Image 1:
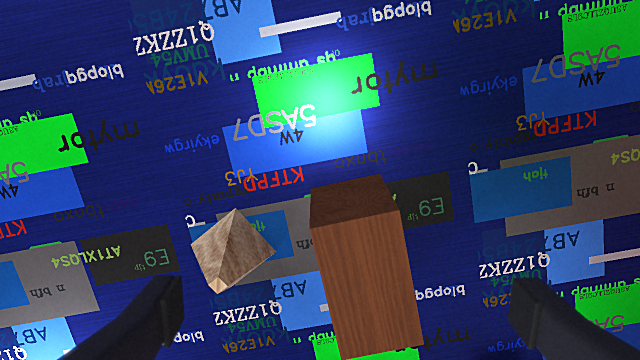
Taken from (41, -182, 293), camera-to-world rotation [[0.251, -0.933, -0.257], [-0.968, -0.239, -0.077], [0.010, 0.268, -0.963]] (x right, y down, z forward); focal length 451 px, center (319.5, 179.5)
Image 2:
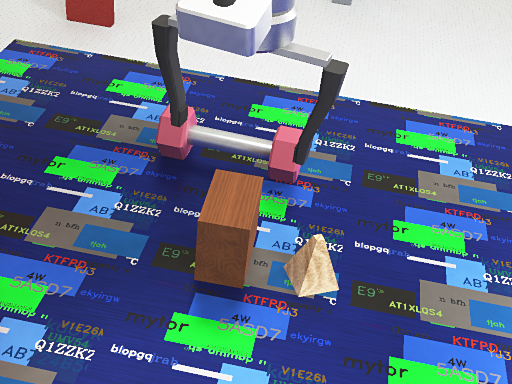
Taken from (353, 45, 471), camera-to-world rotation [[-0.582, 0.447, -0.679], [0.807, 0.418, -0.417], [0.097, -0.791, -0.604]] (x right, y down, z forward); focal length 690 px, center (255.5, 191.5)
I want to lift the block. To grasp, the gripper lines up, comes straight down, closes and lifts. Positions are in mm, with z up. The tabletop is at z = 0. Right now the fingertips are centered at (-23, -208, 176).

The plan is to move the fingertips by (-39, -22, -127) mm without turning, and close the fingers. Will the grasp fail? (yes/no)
no
